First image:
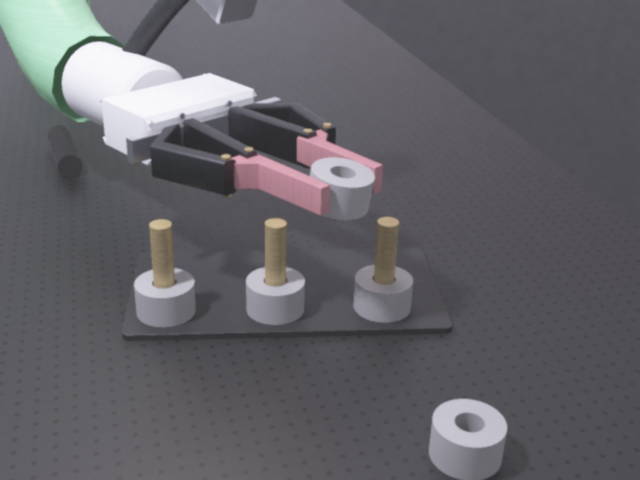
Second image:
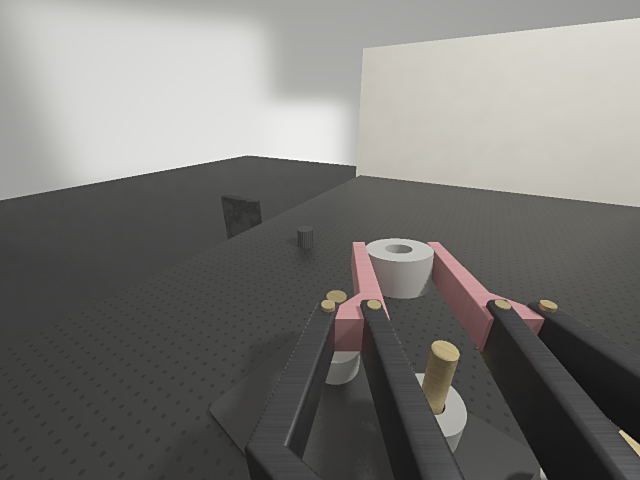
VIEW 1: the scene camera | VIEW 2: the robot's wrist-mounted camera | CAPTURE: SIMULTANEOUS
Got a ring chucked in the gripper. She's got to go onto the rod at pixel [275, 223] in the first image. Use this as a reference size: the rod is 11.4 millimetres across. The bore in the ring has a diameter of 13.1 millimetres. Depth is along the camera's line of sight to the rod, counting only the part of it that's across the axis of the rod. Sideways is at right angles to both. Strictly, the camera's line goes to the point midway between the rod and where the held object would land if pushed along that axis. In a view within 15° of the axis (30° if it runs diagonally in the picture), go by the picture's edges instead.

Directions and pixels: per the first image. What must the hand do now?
Swing the ring's upper end 7 degrees to the left and 3 degrees away from the viewer, pivoting on its bottom. Shift the ring 31 mm to the left and 9 mm away from the viewer. Then guide it straight on.
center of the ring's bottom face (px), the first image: (337, 204)
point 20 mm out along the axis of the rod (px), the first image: (275, 188)
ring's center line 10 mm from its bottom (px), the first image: (340, 187)
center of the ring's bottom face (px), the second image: (396, 282)
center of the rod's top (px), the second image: (445, 350)
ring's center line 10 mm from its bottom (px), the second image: (397, 264)
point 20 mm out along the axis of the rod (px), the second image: (455, 314)
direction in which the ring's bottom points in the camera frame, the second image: [0.05, 0.95, 0.31]
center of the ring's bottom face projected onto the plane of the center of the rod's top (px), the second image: (393, 307)
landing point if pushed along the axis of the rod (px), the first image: (335, 232)
